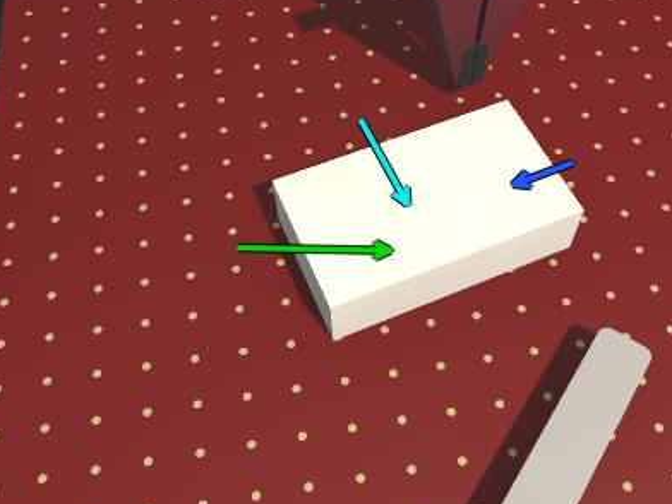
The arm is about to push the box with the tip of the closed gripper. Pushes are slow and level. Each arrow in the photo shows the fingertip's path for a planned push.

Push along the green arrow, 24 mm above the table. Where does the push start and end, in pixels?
From (238, 247) to (389, 250)

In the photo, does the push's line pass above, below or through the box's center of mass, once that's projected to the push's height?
Below it

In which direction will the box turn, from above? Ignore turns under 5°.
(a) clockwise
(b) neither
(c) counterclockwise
c
